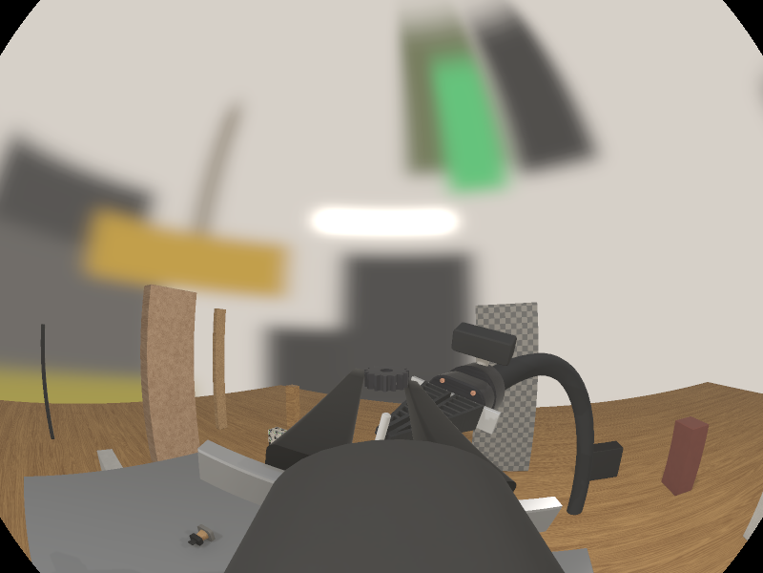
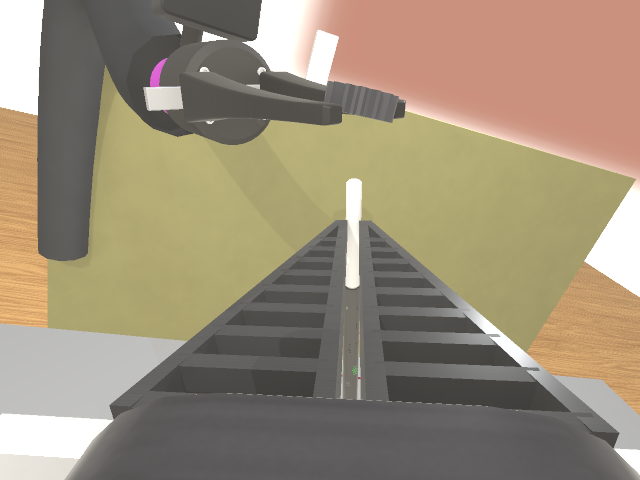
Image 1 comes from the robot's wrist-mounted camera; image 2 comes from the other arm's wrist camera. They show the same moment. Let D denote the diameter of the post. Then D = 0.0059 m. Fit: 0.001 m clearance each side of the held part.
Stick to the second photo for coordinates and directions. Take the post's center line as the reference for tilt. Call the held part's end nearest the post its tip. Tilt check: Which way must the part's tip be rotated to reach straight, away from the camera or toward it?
The tip must be rotated 5° away from the camera.

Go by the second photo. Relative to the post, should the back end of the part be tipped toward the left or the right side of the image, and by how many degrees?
Toward the left side, 12 degrees

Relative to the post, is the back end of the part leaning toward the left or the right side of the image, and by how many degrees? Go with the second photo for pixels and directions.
Toward the right side, 12 degrees

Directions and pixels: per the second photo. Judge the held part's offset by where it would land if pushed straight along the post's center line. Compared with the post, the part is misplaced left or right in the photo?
Right

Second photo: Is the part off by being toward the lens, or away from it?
Away from the lens, 7.7 mm.

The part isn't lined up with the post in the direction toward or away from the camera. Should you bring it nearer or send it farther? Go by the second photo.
Nearer
